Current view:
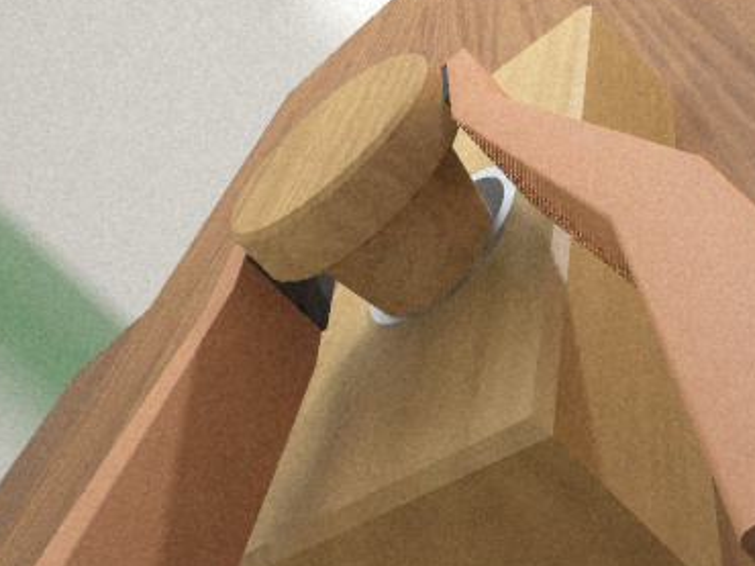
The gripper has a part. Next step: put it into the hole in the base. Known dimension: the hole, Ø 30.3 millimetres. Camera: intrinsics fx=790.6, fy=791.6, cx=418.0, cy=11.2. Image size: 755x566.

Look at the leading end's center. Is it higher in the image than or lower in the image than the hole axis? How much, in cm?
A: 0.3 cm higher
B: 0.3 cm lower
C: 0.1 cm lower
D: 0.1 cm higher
B
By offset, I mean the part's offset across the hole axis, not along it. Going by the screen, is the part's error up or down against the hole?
The error is down on the screen.
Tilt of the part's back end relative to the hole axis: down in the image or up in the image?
up
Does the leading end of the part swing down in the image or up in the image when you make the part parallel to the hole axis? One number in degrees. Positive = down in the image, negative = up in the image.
-2
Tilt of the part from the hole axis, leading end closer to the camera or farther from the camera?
farther
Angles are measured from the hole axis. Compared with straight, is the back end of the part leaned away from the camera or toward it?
Toward the camera
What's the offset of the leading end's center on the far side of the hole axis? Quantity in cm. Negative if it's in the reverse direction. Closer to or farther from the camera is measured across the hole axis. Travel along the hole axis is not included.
-0.6
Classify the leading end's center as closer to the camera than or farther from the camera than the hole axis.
closer
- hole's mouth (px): (441, 240)
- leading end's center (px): (434, 255)
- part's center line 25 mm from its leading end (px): (338, 152)
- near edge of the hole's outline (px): (465, 262)
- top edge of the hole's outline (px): (497, 177)
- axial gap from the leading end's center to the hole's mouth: 0.1 cm
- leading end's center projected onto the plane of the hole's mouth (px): (440, 261)
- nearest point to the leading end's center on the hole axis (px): (435, 234)
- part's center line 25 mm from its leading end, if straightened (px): (331, 154)
